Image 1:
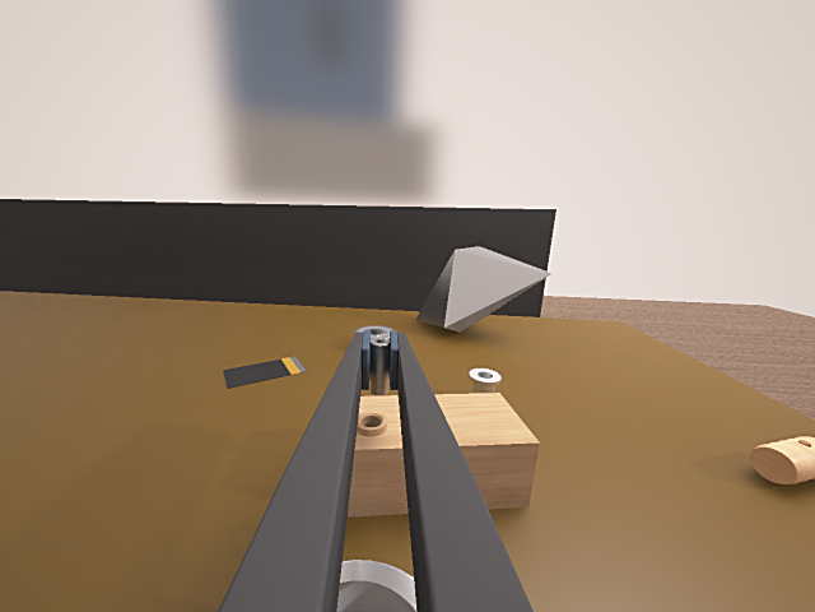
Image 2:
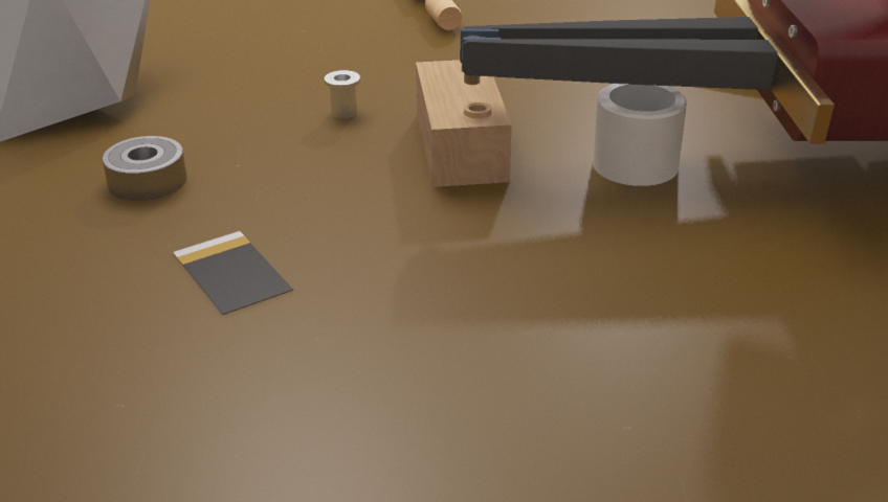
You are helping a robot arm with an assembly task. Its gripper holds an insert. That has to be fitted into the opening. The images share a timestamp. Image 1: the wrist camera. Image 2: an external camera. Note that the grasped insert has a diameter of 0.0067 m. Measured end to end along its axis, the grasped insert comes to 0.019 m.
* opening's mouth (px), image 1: (371, 419)
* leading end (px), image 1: (379, 390)
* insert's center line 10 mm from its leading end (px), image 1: (379, 365)
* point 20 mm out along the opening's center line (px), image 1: (371, 367)
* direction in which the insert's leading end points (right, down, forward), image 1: [-0.02, 0.95, 0.30]
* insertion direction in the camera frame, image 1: [-0.02, 0.96, 0.27]
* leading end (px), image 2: (471, 81)
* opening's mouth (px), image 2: (477, 106)
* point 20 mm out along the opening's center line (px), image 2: (478, 62)
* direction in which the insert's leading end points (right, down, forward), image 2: [-0.03, 0.84, 0.54]
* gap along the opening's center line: 10.2 mm
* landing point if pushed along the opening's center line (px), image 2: (471, 104)
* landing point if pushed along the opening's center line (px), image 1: (379, 416)
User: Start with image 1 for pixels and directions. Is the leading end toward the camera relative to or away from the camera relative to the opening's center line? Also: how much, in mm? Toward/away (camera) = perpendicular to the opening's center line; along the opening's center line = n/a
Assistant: away, 2.2 mm
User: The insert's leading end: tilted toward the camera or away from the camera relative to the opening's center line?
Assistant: away
